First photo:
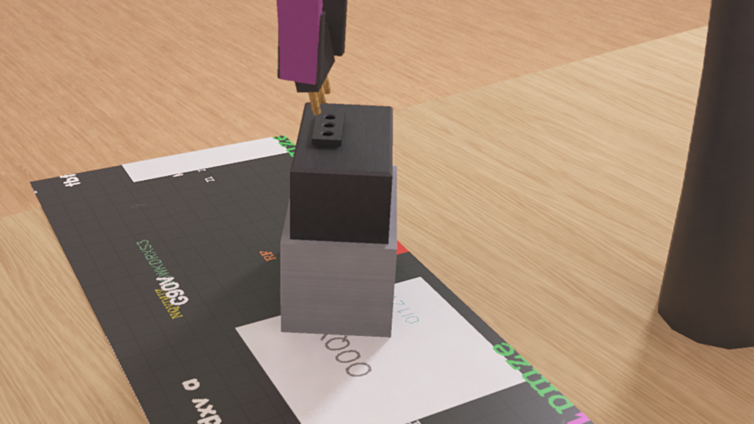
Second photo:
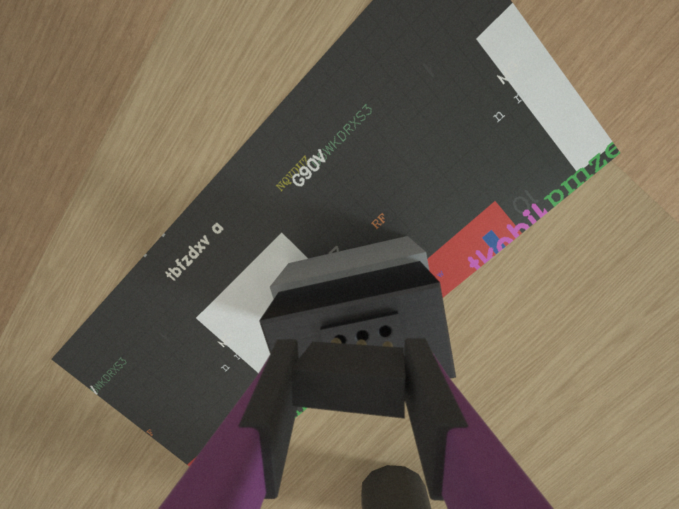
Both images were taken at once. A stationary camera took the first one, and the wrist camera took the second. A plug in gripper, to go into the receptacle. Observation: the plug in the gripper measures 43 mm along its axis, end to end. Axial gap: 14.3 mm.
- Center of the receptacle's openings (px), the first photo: (328, 124)
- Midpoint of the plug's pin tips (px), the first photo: (322, 102)
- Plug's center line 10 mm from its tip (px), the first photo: (319, 87)
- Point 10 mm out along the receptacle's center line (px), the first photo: (329, 109)
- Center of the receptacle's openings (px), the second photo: (362, 336)
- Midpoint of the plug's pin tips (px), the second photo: (361, 344)
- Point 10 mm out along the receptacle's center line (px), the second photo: (363, 347)
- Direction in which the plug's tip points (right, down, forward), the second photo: [0.19, -0.06, 0.98]
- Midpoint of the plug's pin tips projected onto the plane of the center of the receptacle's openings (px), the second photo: (360, 329)
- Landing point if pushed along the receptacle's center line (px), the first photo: (321, 124)

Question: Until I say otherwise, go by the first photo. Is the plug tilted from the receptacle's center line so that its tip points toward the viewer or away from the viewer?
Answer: Away

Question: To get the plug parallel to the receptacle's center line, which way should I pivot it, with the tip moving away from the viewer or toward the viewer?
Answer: Toward

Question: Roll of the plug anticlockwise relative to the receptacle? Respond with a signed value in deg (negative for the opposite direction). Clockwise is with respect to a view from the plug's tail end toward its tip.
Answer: -12

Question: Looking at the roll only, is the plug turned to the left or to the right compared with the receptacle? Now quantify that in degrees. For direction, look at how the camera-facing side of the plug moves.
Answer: Left, 12°

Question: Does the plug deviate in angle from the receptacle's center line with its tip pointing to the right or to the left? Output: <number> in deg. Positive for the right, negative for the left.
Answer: 12

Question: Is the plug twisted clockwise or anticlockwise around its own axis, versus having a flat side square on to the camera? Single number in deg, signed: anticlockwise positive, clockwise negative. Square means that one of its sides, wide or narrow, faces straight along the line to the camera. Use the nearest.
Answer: -22
